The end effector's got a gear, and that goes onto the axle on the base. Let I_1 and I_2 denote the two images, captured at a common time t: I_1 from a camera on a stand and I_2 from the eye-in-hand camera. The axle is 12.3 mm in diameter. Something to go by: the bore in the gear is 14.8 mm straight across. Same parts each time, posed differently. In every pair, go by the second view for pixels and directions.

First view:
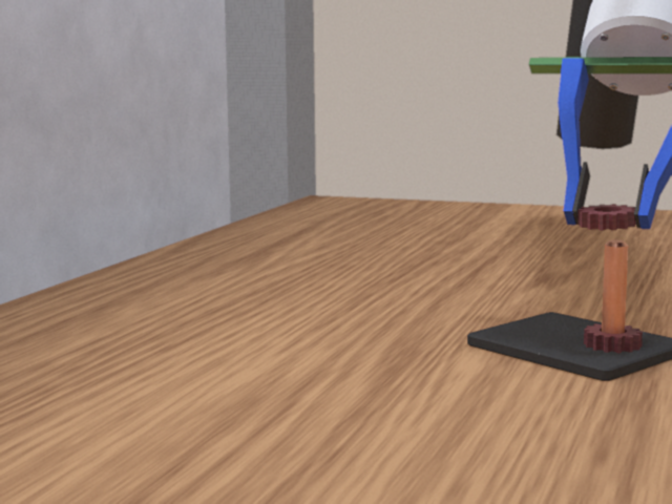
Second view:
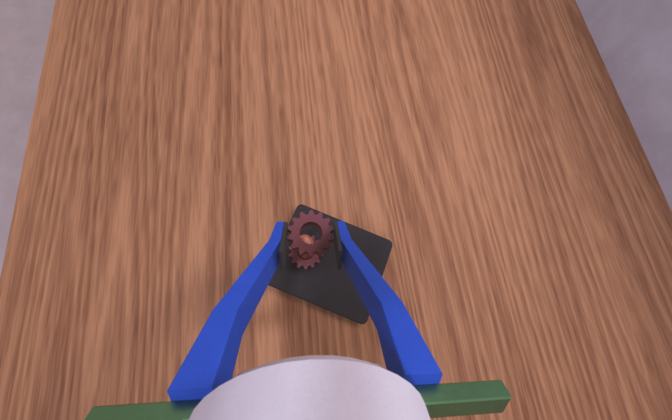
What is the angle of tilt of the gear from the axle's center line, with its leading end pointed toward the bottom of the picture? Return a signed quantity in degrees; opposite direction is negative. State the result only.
+3
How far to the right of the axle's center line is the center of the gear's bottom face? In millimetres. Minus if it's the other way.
+4.3
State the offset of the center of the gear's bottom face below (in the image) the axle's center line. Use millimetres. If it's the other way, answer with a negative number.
-3.4

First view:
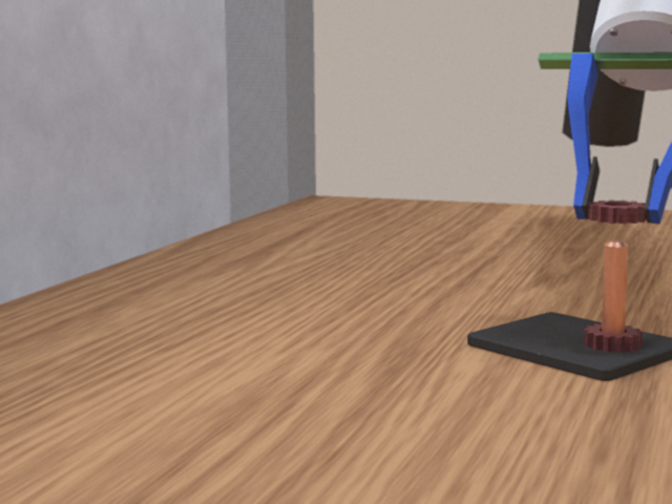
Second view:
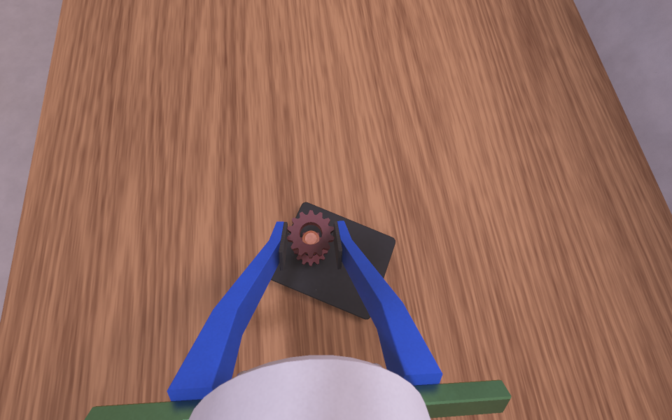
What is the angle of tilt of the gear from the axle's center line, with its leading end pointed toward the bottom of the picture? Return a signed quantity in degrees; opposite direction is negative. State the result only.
0
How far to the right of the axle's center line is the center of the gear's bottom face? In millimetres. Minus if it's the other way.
0.0
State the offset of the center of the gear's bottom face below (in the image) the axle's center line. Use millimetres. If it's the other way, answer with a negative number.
0.0

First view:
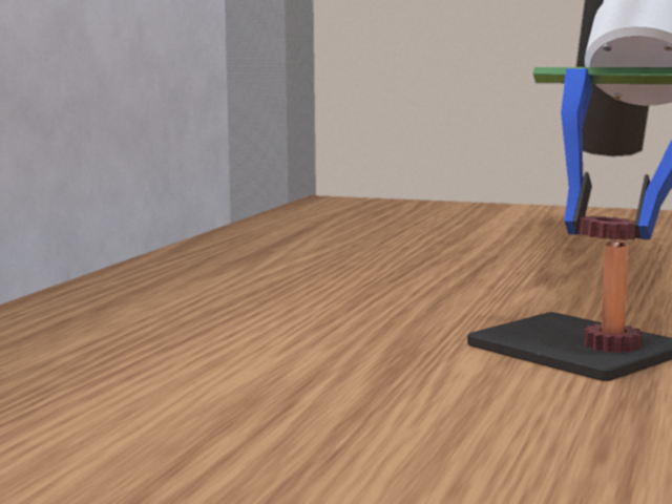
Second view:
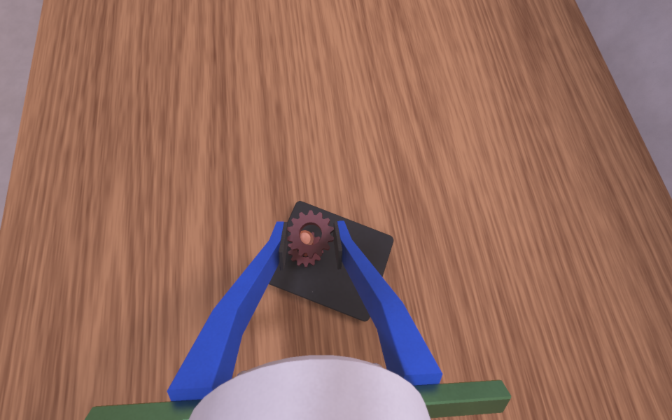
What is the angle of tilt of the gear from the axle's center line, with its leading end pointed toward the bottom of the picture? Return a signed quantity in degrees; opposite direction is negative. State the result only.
-3
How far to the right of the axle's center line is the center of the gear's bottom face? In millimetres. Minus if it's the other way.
+4.5
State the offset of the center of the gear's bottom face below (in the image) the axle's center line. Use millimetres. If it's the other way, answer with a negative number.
-1.8

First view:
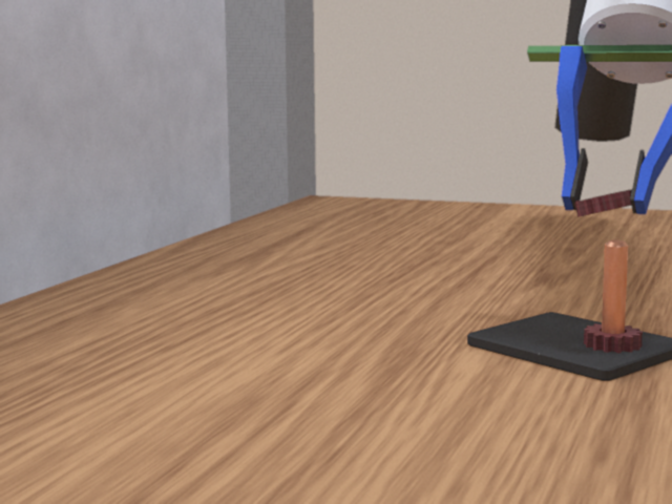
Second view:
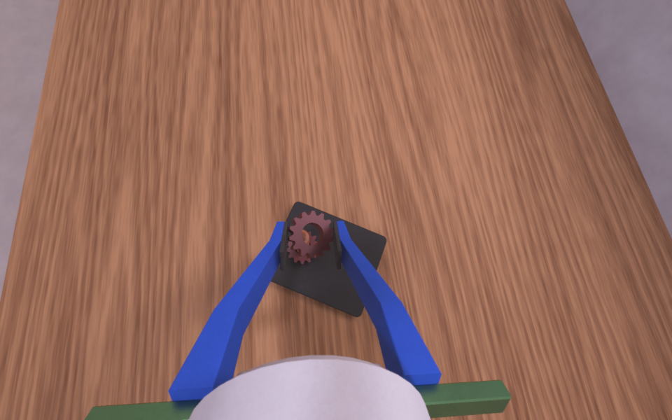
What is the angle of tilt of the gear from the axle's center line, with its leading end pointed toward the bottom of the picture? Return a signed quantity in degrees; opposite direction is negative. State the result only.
-5
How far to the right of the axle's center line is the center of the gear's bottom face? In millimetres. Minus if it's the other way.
+6.4
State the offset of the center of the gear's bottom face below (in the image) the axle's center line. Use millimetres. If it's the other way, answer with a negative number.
+1.4

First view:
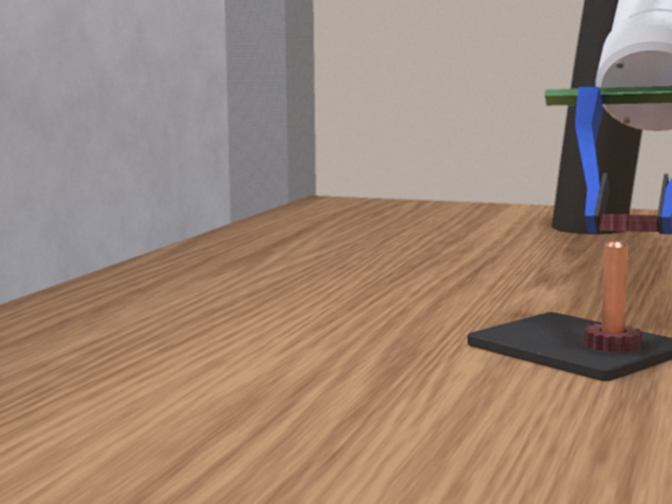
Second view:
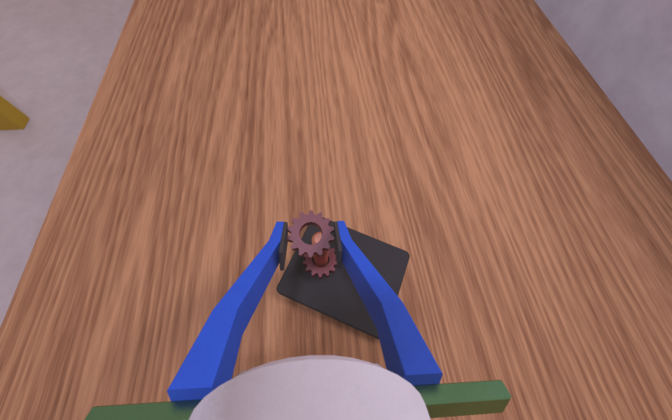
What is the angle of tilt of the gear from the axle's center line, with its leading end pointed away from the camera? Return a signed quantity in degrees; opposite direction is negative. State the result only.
+11
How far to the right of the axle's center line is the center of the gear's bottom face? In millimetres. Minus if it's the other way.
-6.4
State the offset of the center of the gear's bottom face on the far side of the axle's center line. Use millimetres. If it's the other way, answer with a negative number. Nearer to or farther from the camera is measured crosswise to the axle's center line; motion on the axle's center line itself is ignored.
+0.7

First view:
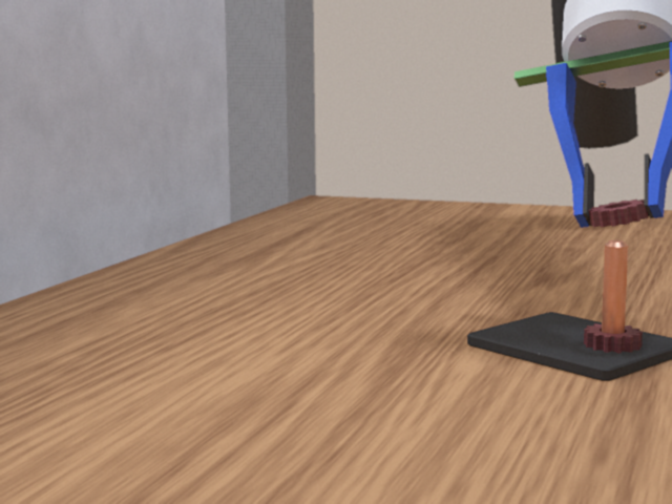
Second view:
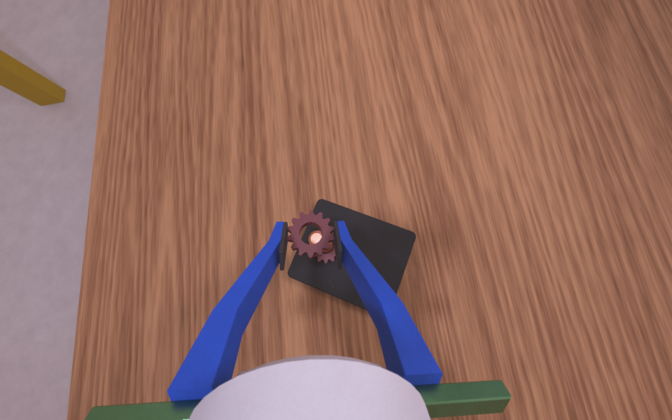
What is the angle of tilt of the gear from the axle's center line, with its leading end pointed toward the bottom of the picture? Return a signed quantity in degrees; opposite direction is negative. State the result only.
+3
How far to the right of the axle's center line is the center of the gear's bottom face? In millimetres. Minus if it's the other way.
-1.8
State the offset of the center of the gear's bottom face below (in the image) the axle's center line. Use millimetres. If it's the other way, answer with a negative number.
-0.8
